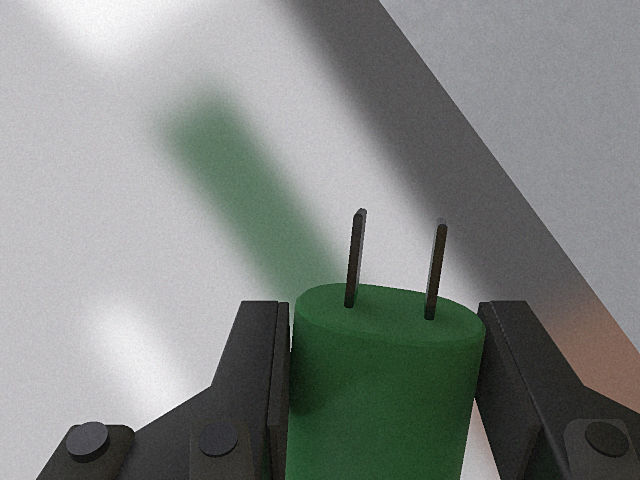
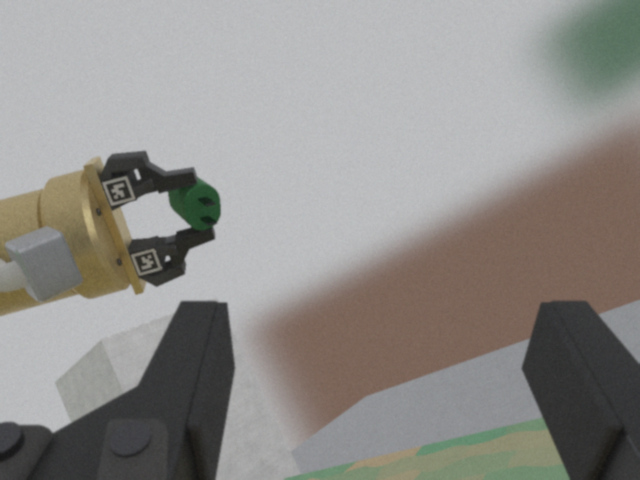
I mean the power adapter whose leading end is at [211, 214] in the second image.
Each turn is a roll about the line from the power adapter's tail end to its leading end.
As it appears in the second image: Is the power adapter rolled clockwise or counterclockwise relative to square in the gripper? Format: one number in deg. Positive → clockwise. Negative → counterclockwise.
11
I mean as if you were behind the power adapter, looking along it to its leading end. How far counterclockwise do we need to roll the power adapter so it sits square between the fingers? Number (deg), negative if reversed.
-11
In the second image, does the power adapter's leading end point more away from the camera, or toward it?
toward
